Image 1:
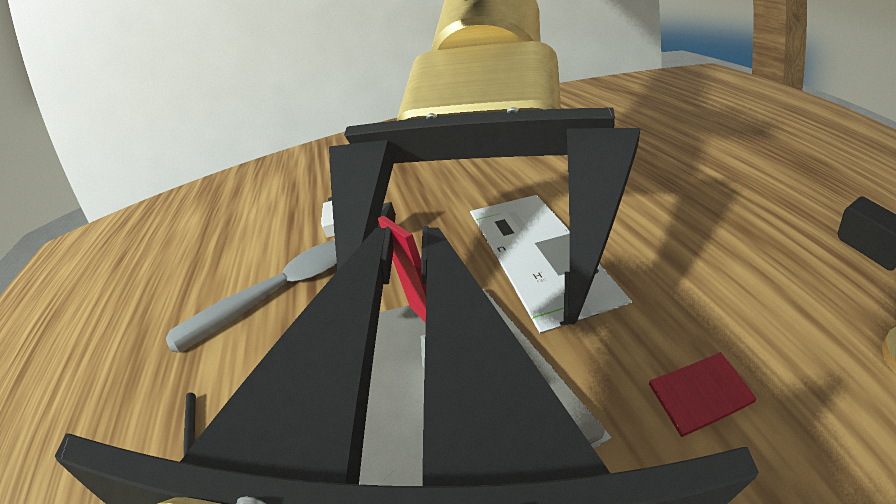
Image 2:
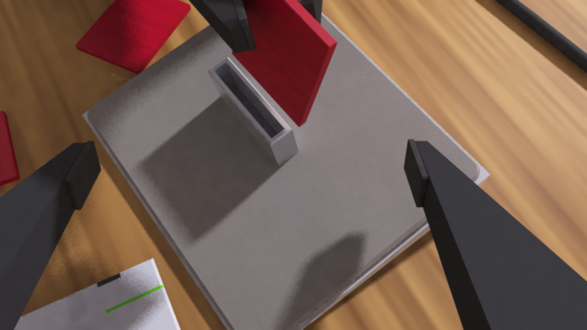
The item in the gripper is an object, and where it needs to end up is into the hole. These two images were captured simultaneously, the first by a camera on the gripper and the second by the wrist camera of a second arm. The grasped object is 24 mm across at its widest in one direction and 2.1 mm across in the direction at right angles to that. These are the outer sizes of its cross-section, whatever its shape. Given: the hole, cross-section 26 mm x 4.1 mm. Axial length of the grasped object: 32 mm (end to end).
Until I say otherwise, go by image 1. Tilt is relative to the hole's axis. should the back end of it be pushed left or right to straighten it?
right
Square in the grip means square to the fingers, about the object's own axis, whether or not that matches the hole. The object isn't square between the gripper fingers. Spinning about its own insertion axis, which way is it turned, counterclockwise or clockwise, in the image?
counterclockwise
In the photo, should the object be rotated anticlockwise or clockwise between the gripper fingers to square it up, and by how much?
It should be rotated 25° clockwise between the fingers.
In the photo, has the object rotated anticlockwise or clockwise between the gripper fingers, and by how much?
It has rotated 25° anticlockwise between the fingers.
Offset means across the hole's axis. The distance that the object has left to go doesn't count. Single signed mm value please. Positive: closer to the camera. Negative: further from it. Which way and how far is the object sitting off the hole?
-5.9
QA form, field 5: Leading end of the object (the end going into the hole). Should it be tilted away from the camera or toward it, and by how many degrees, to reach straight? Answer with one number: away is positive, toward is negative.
6°
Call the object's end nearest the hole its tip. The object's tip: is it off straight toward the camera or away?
Toward, by 6°.
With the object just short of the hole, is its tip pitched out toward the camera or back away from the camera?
Out toward the camera
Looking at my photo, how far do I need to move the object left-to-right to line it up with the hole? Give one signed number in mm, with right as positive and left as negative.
+5.8 mm
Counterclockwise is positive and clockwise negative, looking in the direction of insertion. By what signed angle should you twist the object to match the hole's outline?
-4°
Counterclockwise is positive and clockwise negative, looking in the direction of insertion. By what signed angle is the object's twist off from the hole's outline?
+4°
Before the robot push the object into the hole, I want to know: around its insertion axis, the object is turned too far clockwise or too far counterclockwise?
Too far counterclockwise
